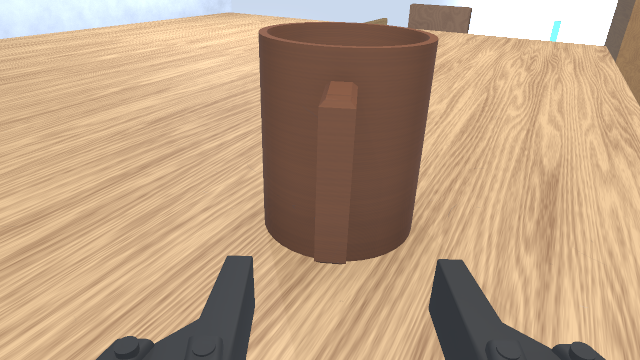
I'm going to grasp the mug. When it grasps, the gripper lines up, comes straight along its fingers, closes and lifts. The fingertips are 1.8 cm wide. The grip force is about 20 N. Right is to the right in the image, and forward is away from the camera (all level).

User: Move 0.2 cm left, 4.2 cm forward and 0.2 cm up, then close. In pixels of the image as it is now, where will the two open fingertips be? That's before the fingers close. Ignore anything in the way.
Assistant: (263, 201) and (400, 204)

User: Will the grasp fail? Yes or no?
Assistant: No

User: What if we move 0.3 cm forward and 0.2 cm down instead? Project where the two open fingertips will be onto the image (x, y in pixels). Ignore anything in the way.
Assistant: (255, 282) and (429, 285)

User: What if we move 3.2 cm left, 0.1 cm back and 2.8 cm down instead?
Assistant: (150, 356) and (314, 358)

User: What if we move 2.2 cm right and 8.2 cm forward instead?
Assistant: (327, 163) and (437, 165)

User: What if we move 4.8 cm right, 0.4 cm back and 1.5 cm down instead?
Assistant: (422, 337) and (594, 339)

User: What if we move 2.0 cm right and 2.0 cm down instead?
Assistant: (322, 336) and (488, 338)

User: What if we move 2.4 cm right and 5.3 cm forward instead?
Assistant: (333, 194) and (461, 197)
